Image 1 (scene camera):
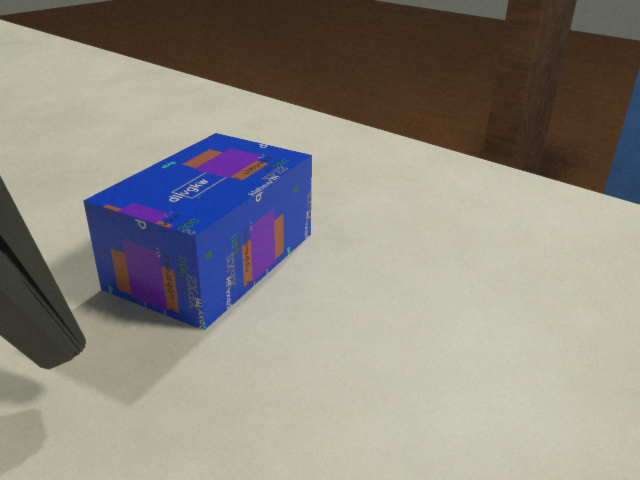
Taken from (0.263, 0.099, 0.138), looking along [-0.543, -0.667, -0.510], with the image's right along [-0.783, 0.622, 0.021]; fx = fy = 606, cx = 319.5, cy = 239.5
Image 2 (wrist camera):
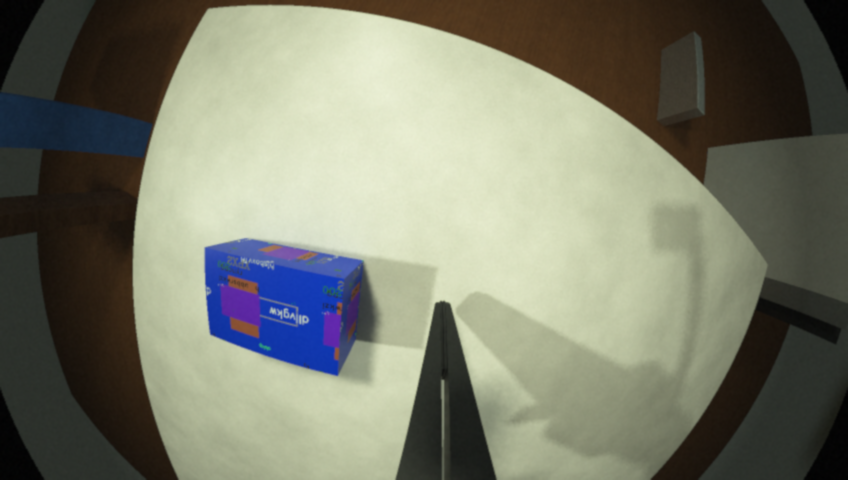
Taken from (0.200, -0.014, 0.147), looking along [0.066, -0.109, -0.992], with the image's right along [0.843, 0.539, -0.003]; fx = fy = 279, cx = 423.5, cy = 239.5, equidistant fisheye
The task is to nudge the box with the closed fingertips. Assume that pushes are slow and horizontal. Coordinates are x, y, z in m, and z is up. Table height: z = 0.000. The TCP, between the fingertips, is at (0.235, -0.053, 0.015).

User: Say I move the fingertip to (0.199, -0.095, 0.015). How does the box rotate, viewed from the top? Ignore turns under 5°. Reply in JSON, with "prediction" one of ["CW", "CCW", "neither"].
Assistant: {"prediction": "CW"}

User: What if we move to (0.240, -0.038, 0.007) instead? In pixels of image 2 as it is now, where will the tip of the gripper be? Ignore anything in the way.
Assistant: (463, 285)
